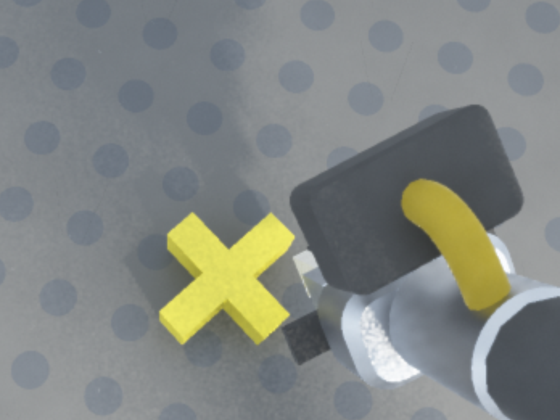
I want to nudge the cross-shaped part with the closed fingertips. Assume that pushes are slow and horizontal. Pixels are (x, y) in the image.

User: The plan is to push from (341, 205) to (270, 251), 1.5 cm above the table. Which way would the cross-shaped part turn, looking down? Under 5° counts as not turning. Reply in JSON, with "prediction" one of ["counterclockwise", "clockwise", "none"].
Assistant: {"prediction": "none"}
